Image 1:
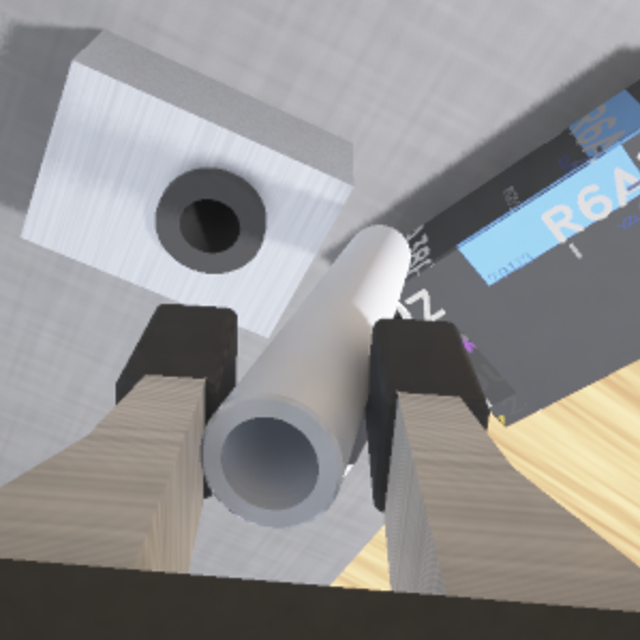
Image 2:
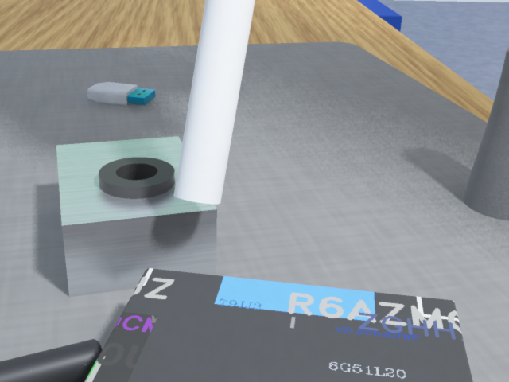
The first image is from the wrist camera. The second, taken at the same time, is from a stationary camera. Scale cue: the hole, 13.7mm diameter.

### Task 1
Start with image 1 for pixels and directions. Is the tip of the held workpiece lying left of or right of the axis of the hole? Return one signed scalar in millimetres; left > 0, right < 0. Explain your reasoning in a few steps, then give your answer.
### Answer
Tip at x=378, y=256, hole at x=209, y=226
Gap along the axis ≈ 5.4 mm
Pushed straight in, it lands at x=377, y=243
Its miss has a component of 168.9 px right
Scale that way ≈ 4.53 px/mm
Offset = 168.9 / 4.53 = 37.3 mm
Final answer: -37.3
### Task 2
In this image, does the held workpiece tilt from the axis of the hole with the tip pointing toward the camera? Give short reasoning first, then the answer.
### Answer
Tip at x=378, y=256
50 mm back along its center line: x=346, y=317
If it were straight, that would be at x=390, y=414
The difference has a component of 78.1 px toward the camera
At about 5.08 px/mm, that's 78.1 / 5.08 = 15.4 mm
Its rear end leans asin(15.4 / 50) = 18° that way, so its tip points away from the camera
Final answer: No
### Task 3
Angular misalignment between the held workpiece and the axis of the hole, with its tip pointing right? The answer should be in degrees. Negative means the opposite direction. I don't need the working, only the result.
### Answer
11
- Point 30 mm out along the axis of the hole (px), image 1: x=186, y=301
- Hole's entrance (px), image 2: x=136, y=171
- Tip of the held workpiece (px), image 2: x=197, y=199
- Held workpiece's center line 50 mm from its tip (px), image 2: x=226, y=22
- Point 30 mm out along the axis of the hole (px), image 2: x=132, y=82
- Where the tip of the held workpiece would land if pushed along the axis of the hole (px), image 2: x=197, y=216
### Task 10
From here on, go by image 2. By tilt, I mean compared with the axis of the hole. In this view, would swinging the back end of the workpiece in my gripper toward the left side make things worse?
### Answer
No
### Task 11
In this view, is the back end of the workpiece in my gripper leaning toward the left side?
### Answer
No
